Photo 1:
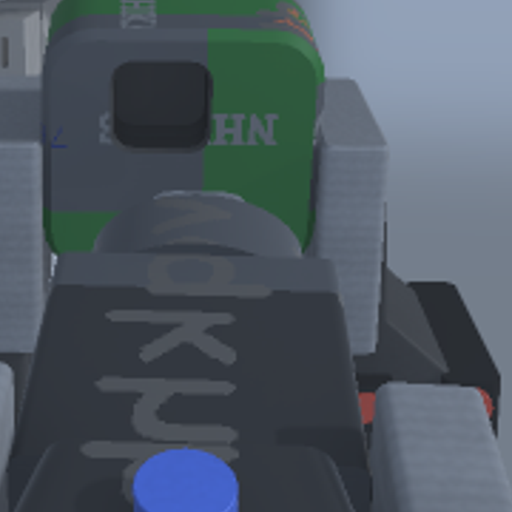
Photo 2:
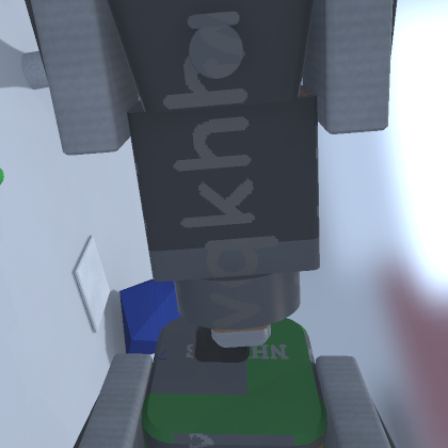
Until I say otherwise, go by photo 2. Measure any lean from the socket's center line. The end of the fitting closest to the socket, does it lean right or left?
It leans right.

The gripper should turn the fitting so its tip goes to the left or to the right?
So the tip goes to the left.

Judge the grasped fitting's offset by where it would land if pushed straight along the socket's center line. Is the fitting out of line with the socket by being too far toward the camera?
Yes

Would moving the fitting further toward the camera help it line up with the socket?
No

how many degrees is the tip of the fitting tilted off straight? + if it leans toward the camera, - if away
+2°

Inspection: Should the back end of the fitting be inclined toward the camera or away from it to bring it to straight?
The back end should be inclined 2° toward the camera.

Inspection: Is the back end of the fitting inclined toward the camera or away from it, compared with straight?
The back end is inclined 2° away from the camera.

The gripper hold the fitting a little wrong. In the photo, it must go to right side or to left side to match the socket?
Left side

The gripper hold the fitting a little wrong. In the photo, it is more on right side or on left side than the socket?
Right side

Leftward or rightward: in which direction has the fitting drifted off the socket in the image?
Rightward
